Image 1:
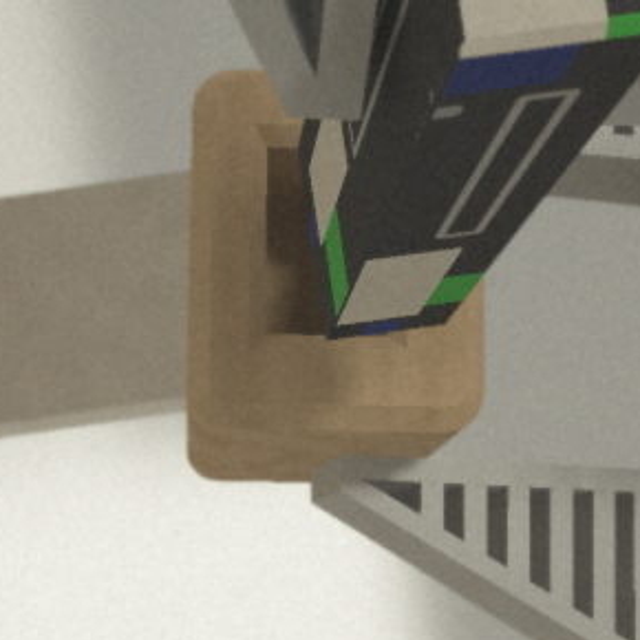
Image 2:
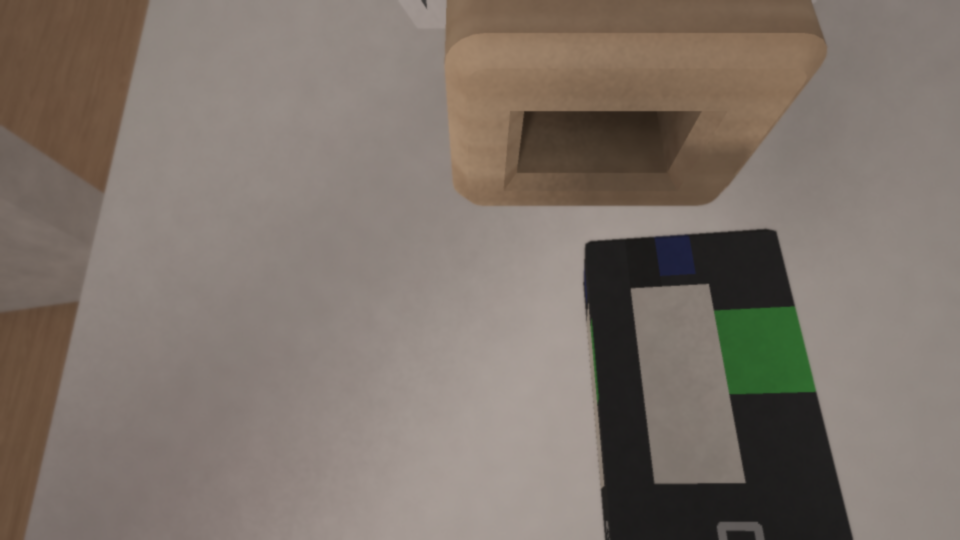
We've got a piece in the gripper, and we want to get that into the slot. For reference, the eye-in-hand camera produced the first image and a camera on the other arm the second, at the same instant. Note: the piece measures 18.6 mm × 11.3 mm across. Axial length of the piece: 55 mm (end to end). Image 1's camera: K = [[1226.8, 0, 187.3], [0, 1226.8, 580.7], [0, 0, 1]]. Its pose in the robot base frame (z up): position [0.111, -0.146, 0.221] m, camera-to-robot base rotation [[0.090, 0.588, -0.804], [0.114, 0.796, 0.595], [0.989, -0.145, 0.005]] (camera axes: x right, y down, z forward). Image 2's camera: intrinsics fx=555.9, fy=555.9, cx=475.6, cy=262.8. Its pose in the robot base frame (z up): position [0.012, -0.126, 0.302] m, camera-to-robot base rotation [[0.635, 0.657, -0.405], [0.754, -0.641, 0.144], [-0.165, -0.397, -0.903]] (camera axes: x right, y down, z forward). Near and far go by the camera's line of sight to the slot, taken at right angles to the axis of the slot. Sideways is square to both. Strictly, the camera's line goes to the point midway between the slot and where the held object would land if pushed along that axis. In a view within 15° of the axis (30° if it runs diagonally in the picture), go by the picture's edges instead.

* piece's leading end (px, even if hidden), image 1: [369, 238]
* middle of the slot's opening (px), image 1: [329, 235]
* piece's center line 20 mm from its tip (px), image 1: [408, 151]
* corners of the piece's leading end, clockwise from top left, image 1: [304, 157], [408, 143], [435, 321], [330, 335]
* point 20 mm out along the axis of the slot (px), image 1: [355, 160]
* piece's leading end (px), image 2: [668, 255]
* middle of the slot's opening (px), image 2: [603, 155]
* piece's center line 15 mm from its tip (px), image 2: [690, 391]
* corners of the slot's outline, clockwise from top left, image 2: [524, 121], [705, 121], [669, 184], [517, 184]
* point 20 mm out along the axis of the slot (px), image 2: [620, 306]
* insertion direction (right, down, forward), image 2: [0.00, -0.91, 0.41]
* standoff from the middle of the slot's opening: 15 mm
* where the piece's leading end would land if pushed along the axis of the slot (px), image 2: [651, 144]
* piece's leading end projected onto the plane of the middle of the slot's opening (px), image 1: [348, 286]
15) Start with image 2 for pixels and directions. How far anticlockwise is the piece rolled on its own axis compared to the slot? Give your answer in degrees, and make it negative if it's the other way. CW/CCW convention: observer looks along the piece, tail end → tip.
9
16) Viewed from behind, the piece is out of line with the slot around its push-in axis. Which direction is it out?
Counterclockwise
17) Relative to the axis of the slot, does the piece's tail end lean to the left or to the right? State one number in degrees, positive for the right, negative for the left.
0
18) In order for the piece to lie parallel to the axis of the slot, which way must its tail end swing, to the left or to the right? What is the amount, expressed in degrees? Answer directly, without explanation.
0°
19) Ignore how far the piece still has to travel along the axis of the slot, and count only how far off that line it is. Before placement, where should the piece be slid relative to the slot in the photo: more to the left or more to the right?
It should be slid more to the left.
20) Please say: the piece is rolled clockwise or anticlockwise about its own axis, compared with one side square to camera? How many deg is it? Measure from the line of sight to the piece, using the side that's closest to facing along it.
12° clockwise
